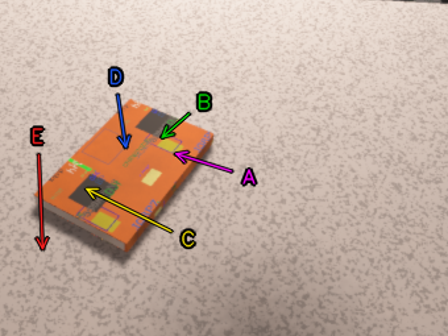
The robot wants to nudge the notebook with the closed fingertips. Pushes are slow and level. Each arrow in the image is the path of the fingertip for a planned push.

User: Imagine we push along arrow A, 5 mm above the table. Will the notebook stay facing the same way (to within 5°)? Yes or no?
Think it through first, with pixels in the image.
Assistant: The push goes from [231, 171] to [176, 153].
In the image, it goes mostly left.
The center of mass is at [128, 167].
The push's line passes above the center of mass.
Pushing left, above the center of mass, turns it counterclockwise.
Answer: No
